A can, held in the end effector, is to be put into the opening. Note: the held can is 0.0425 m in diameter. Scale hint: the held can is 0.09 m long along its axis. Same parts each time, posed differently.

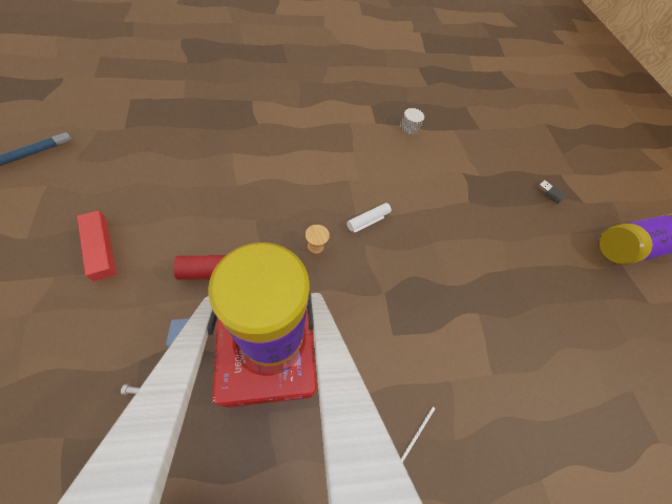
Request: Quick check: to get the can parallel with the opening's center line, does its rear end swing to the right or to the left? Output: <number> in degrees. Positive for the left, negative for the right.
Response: 0
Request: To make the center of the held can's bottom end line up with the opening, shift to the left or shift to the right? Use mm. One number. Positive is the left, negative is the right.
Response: +2.4
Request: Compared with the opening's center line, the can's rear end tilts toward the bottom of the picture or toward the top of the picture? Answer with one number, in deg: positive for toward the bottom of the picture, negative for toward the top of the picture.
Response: 0
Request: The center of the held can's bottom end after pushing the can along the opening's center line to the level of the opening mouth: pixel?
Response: [273, 338]
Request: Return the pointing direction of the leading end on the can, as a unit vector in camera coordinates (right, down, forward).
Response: [-0.13, 0.46, 0.88]
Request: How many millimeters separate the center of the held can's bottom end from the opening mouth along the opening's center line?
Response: Unclear when looking along the axis: roughly 0 to 16 mm. A side view would settle it.

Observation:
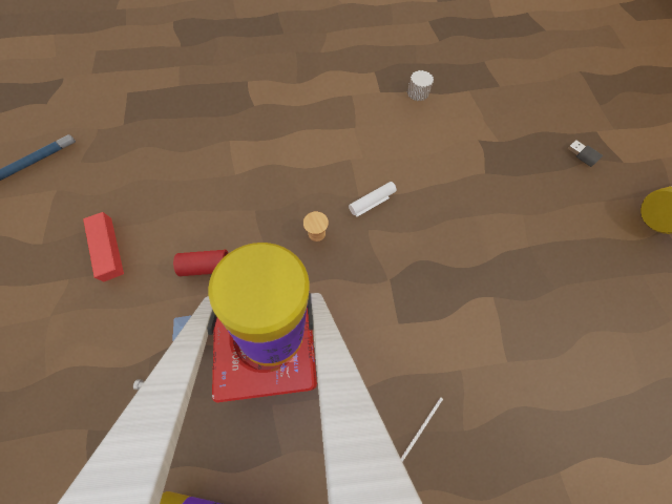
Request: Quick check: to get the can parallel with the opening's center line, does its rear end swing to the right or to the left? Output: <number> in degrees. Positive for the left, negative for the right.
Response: +6
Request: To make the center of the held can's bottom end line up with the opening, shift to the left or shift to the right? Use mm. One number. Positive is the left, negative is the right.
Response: +6.3
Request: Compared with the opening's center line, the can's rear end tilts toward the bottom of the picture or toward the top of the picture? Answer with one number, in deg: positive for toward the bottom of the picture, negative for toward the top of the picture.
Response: -5
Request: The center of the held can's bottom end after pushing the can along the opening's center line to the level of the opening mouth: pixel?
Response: [274, 336]
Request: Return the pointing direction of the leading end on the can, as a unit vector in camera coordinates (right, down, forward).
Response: [-0.13, 0.46, 0.88]
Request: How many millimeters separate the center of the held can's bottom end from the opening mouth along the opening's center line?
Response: Unclear when looking along the axis: roughly 0 to 13 mm. A side view would settle it.

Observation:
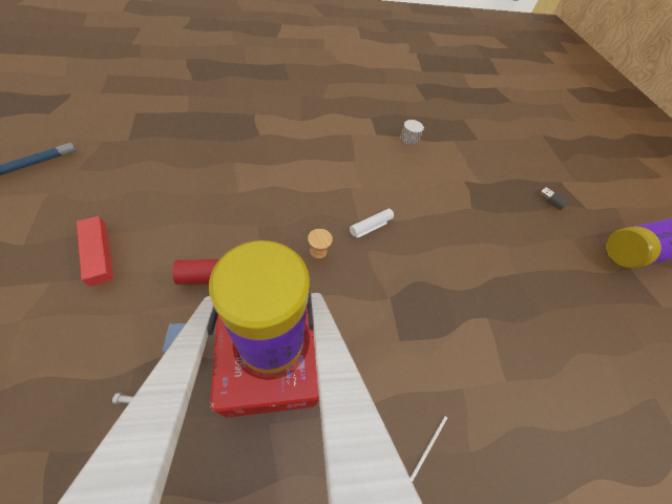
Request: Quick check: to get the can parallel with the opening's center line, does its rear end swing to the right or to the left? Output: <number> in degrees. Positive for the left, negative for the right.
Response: 0
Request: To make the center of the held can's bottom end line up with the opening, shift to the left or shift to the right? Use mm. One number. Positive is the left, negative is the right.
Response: -0.3
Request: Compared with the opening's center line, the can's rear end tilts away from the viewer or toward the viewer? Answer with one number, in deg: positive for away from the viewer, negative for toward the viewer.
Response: 0
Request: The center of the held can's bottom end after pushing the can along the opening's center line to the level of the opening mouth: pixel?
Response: [271, 342]
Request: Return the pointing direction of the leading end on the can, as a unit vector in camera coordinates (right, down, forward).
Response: [-0.12, 0.52, 0.84]
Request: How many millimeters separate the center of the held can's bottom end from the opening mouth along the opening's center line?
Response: 2.8 mm

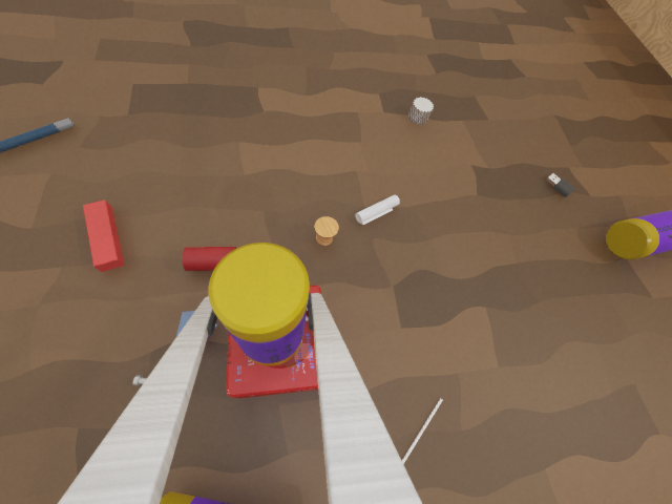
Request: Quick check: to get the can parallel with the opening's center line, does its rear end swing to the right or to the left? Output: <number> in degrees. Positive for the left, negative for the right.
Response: -1
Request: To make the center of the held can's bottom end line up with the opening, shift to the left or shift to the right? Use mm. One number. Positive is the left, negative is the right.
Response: -6.0
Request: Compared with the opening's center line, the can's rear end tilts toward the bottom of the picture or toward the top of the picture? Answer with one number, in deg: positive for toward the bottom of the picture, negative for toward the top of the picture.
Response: -2
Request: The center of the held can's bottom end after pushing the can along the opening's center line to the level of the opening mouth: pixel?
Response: [272, 336]
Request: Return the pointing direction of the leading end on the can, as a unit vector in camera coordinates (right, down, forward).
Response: [-0.13, 0.46, 0.88]
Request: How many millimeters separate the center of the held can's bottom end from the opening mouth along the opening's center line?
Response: Unclear when looking along the axis: roughly 0 to 14 mm. A side view would settle it.

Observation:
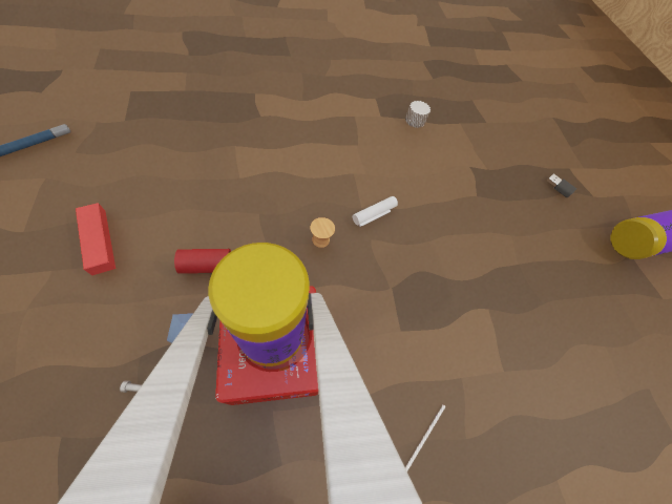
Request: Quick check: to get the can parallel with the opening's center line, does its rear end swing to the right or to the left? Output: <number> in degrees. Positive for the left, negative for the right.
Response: 0
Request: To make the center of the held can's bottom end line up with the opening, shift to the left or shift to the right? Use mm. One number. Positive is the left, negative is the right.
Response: -1.6
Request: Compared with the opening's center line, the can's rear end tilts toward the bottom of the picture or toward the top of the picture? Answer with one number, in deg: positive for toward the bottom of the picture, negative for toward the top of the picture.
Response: 0
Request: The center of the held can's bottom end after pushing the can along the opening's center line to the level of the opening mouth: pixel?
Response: [272, 335]
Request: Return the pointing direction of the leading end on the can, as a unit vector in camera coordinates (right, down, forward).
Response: [-0.13, 0.46, 0.88]
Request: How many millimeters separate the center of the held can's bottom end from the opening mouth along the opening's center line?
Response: Unclear when looking along the axis: roughly 0 to 6 mm. A side view would settle it.

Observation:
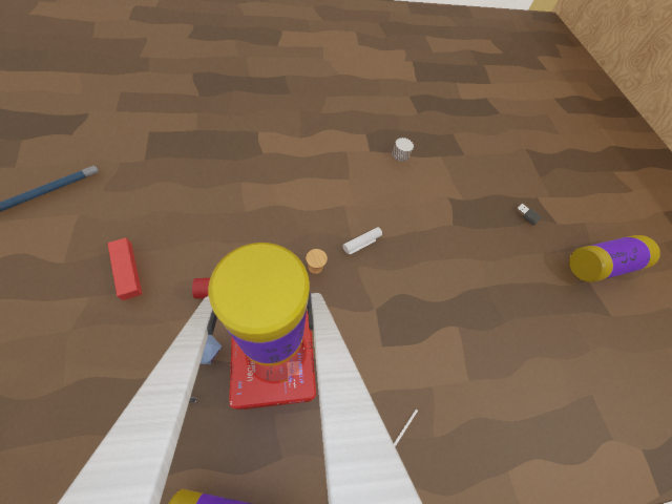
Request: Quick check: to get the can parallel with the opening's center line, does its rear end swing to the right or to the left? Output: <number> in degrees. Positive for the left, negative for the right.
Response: 0
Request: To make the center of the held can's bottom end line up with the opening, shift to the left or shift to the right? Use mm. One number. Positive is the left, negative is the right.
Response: 0.0
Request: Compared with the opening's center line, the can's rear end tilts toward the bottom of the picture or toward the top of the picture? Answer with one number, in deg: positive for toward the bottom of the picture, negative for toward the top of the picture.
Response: 0
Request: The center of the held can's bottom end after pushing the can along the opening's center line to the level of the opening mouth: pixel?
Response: [276, 350]
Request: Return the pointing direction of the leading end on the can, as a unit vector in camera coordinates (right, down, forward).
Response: [-0.13, 0.46, 0.88]
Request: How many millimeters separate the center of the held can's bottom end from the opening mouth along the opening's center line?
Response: Unclear when looking along the axis: roughly 35 to 64 mm. A side view would settle it.

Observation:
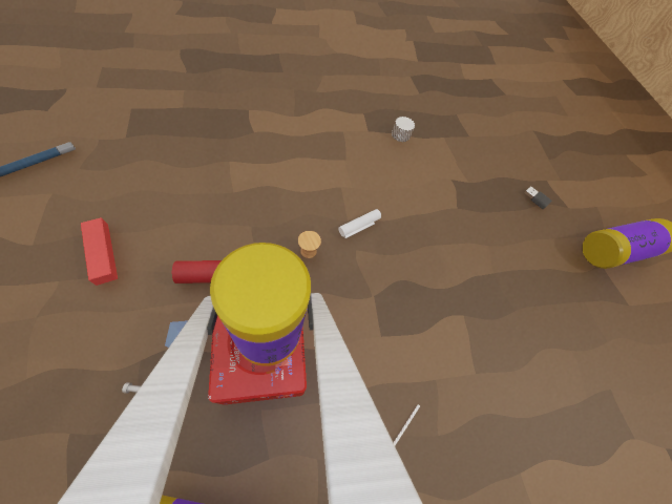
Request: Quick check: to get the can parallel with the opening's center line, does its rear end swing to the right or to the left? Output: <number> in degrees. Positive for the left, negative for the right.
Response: +2
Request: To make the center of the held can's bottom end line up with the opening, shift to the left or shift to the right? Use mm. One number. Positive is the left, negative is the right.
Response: +6.6
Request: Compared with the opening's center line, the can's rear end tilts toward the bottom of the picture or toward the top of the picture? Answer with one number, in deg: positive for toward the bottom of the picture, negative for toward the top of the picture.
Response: 0
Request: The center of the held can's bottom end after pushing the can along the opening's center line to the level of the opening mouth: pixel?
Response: [271, 342]
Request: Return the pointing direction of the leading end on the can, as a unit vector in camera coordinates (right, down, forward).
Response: [-0.16, 0.45, 0.88]
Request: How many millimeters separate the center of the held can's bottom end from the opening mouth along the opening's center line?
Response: Unclear when looking along the axis: roughly 6 to 32 mm. A side view would settle it.

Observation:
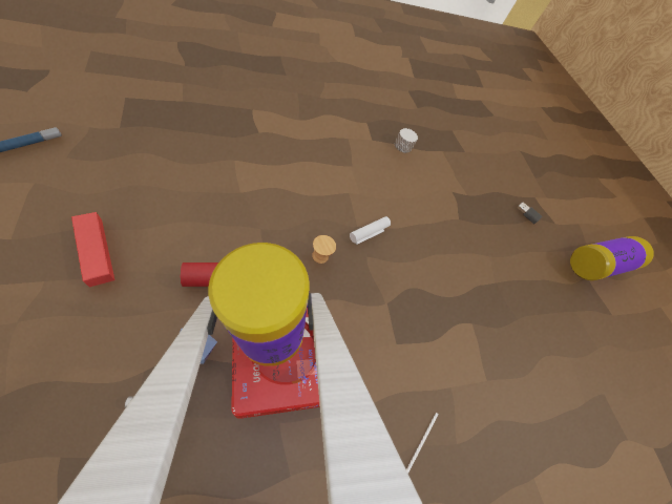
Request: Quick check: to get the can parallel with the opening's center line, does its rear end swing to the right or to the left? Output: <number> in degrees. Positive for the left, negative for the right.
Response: -6
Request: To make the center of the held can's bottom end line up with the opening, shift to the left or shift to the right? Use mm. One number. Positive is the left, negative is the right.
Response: -11.7
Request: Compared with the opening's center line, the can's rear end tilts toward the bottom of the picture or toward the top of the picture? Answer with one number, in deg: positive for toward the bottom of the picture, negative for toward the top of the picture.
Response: +2
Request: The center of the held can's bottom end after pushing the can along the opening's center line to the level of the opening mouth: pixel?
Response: [271, 339]
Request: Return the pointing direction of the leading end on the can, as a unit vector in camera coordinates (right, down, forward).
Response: [-0.13, 0.46, 0.88]
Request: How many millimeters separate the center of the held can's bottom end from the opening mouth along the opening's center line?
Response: Unclear when looking along the axis: roughly 0 to 17 mm. A side view would settle it.
